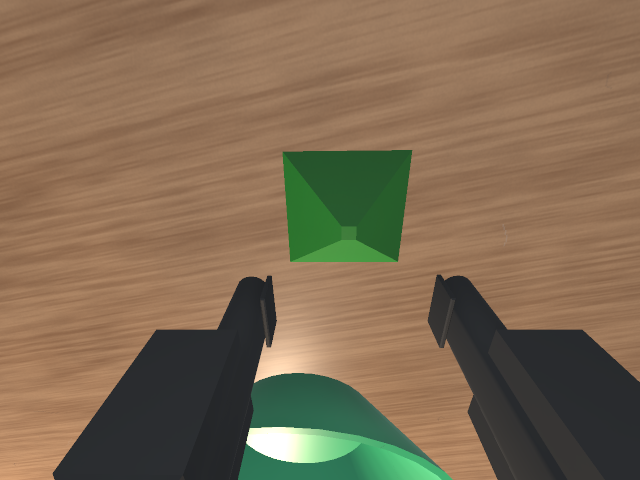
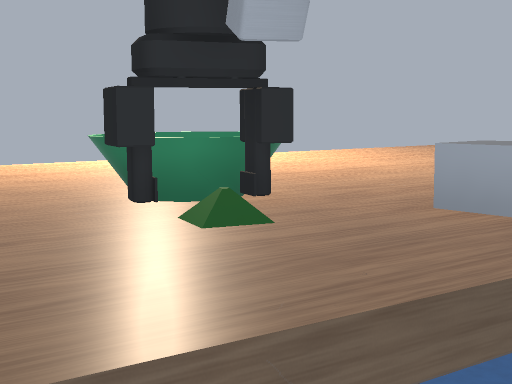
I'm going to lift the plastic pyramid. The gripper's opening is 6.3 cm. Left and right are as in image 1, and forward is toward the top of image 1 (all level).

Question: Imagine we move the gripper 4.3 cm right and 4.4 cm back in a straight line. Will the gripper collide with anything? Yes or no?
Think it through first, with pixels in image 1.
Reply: Path of the gripper's tip: (352, 298) to (440, 373)
Height above the table: 1.0 cm to 1.0 cm
After 1.0 cm, a finger hits the bowl at (276, 429).
Answer: Yes
